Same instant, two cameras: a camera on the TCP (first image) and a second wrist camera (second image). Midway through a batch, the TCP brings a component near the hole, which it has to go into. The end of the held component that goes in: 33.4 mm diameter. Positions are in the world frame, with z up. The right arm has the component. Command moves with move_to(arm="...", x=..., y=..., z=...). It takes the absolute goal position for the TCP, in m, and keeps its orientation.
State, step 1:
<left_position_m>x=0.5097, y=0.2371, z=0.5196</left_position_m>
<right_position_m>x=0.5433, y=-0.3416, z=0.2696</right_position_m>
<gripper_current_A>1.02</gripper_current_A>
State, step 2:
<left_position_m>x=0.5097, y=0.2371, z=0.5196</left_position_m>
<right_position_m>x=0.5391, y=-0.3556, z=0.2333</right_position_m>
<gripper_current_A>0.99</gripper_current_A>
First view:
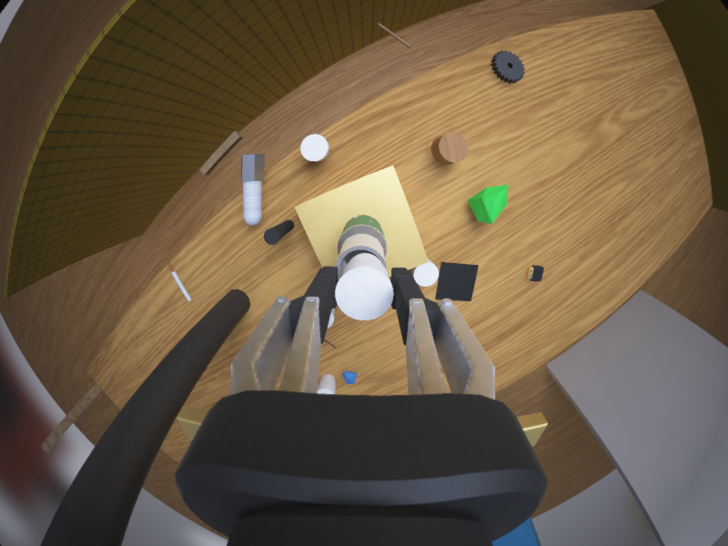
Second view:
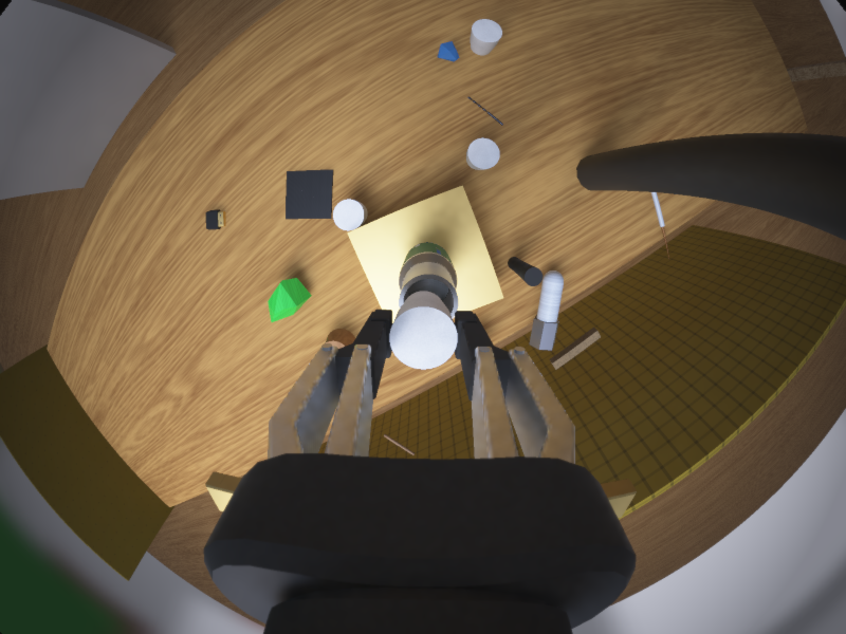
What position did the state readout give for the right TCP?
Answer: x=0.5391, y=-0.3556, z=0.2333

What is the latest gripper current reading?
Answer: 0.99 A
